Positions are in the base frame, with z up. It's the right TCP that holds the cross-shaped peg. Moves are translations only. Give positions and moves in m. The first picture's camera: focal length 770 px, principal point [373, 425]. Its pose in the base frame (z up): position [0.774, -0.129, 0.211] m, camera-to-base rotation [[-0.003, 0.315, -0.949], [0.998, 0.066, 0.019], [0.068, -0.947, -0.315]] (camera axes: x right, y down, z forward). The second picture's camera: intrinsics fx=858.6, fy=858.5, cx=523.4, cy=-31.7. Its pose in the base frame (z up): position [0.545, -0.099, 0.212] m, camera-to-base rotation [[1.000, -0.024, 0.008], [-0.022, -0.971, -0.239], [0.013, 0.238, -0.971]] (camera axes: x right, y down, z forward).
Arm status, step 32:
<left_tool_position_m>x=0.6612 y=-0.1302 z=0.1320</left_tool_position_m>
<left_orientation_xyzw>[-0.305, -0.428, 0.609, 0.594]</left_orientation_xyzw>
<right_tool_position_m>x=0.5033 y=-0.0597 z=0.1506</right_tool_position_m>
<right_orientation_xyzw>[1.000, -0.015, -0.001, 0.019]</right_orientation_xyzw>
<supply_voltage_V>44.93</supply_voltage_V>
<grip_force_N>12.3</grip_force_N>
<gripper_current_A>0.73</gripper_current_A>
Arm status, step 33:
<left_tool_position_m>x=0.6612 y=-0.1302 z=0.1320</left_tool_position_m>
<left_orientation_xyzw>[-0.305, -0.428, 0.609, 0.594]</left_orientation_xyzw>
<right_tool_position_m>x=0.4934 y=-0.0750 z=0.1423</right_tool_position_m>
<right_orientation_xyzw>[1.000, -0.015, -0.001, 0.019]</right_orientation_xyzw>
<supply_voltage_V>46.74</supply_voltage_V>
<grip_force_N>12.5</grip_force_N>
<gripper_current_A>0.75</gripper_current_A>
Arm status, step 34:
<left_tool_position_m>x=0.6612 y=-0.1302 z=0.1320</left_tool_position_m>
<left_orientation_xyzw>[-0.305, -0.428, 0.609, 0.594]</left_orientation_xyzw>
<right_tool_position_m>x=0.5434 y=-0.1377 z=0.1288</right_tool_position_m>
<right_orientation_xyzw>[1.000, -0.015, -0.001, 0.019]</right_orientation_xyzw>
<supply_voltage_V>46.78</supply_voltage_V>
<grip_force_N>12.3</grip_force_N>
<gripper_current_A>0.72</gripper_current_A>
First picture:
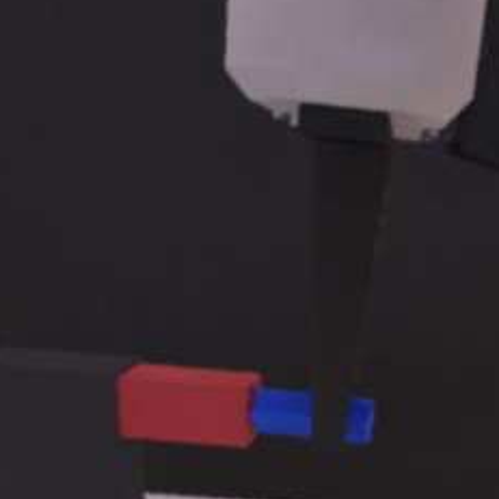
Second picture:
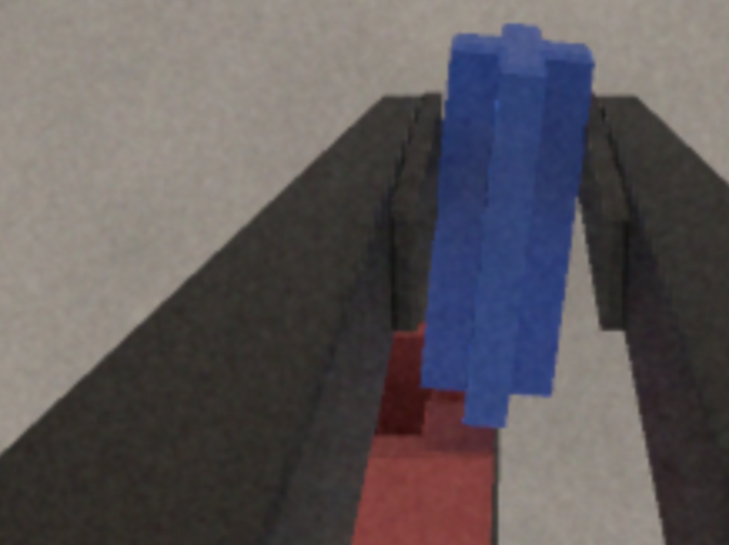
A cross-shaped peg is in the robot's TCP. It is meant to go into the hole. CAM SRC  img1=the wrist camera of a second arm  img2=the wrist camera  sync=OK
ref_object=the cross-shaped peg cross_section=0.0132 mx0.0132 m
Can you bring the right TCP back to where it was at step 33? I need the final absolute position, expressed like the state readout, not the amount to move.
x=0.4934 y=-0.0750 z=0.1423
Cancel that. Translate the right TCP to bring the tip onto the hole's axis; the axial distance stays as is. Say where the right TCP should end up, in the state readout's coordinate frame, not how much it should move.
x=0.5343 y=-0.1371 z=0.1257
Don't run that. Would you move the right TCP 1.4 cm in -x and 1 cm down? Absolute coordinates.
x=0.5294 y=-0.1377 z=0.1188
